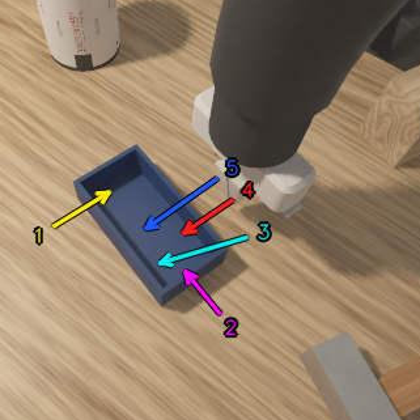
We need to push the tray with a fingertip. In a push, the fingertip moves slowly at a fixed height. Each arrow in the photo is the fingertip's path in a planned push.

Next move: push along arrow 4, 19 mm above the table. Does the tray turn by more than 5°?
Yes.
